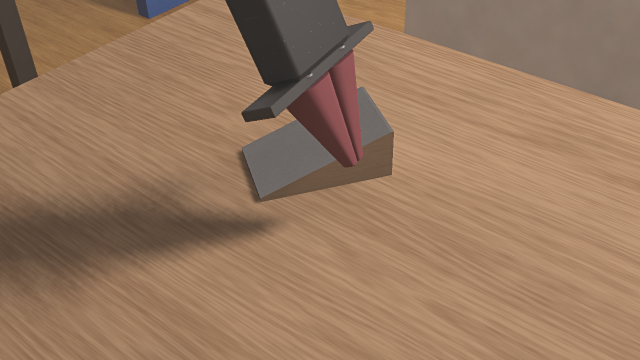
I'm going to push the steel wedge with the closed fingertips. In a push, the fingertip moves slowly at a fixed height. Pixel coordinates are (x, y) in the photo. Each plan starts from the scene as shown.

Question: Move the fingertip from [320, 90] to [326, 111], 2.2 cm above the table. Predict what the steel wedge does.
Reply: It slides along with almost no turn.

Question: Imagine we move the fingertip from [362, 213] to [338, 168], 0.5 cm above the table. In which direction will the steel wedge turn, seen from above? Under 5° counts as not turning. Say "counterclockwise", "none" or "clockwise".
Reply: none

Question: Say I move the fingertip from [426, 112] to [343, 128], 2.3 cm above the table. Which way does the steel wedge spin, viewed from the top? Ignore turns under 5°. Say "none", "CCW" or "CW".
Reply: none

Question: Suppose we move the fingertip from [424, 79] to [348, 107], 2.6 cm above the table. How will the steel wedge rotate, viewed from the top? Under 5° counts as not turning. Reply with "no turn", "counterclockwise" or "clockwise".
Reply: counterclockwise
